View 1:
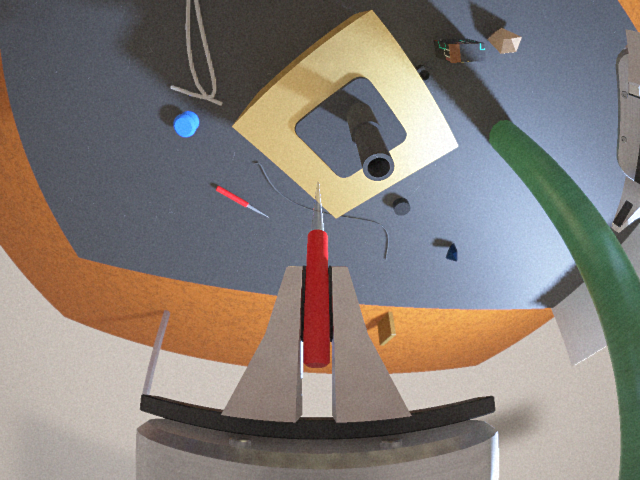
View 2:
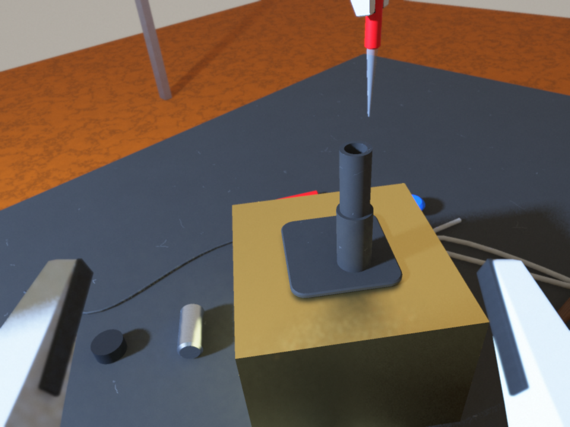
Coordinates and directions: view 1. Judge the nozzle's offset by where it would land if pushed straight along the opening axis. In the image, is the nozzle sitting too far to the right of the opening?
No

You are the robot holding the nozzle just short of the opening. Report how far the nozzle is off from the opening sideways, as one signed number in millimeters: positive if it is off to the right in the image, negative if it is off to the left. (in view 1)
-31.7 mm

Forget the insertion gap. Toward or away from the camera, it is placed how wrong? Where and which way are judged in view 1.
Too far away from the camera

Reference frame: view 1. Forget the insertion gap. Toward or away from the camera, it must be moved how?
Toward the camera
